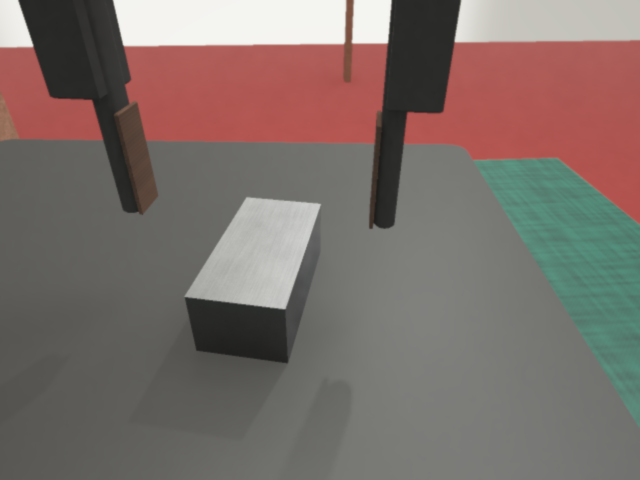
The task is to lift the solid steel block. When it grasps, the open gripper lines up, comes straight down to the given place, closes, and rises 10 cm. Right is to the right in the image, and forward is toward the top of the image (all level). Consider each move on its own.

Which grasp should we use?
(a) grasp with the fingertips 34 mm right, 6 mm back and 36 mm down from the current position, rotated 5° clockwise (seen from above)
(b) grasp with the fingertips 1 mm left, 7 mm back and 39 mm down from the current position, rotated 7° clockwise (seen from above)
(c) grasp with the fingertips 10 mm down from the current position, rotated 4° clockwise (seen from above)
(b)
